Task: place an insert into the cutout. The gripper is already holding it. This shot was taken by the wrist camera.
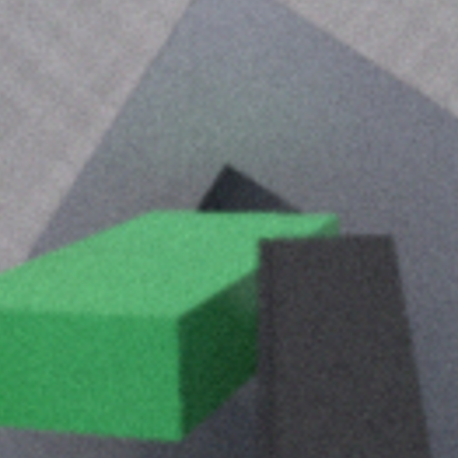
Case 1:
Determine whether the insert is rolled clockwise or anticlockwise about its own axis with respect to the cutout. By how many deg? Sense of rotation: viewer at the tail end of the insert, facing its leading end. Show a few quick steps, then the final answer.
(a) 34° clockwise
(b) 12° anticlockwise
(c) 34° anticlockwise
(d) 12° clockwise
Across its leading end, its midline runs from (243, 213) to (246, 295)
Matched to the cutout, that would run from (265, 221) to (224, 286)
So it's rolled about 34° anticlockwise
Answer: c
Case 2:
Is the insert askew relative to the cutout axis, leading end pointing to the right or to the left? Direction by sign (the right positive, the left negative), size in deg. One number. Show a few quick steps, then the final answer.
Leading end at (244, 254)
30 mm back along its center line: (73, 354)
If it were straight, that would be at (232, 346)
The difference has a component of 162.1 px to the left
At about 16.95 px/mm, that's 162.1 / 16.95 = 9.6 mm
Its tail end leans asin(9.6 / 30) = 19° that way, so its leading end points to the right
Answer: 19
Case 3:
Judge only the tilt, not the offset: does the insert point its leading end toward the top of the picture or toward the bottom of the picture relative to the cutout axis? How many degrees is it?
up, 2°
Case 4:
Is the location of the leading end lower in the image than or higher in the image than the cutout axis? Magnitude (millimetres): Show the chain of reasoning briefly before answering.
Leading end at (244, 254), cutout at (281, 248)
Gap along the axis ≈ 12.9 mm
Pushed straight in, it lands at (248, 229)
Its miss has a component of 19.4 px toward the top of the picture
Scale that way ≈ 10.7 px/mm
Offset = 19.4 / 10.7 = 1.8 mm
Answer: higher, 1.8 mm
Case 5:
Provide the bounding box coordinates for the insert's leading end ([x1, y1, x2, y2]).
[153, 211, 341, 299]
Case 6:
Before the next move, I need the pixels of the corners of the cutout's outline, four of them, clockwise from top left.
(225, 162), (383, 263), (337, 335), (179, 234)
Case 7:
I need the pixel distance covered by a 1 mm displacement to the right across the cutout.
10.6
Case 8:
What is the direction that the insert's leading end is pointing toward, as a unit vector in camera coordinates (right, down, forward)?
[0.31, 0.00, 0.95]
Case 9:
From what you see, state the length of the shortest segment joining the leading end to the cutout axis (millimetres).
3.6 mm
